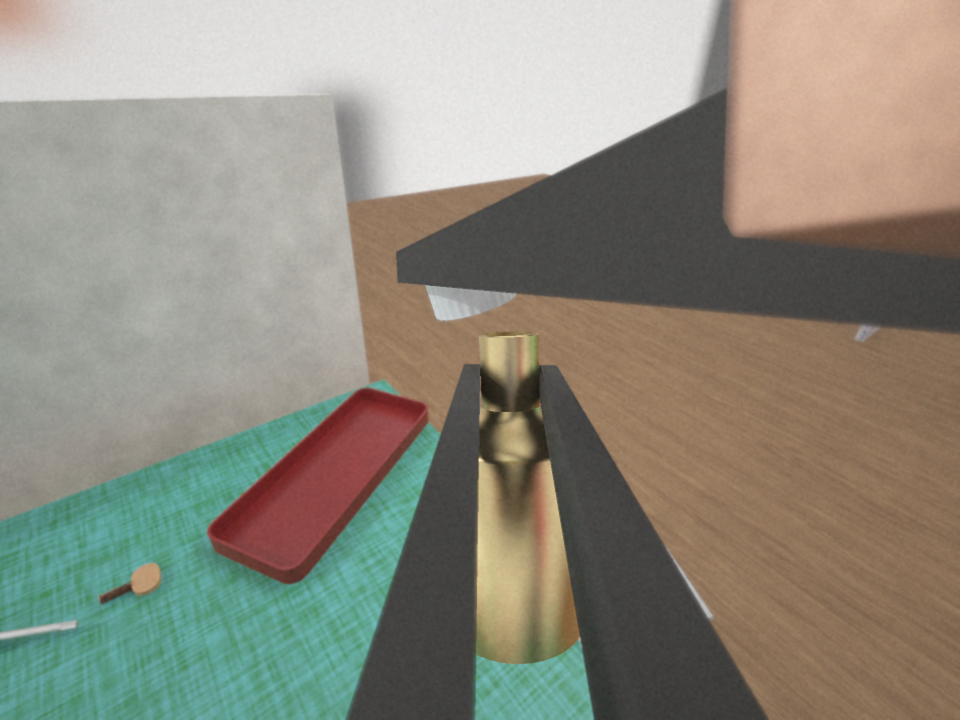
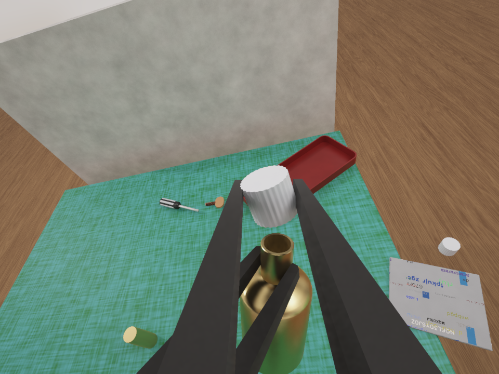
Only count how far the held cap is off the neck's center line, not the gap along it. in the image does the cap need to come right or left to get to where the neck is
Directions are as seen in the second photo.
right
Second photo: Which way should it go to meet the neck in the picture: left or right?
Right
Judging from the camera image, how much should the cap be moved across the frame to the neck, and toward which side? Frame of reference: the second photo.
1.2 mm toward the right
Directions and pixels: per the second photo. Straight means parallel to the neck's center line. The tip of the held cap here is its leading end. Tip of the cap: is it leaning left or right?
Right.
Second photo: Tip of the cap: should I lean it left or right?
Left.
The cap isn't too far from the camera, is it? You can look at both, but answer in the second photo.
Yes, it is.
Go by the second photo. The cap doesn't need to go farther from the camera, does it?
No, it doesn't.
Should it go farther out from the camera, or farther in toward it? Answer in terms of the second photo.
Farther in toward the camera, 13.6 mm.
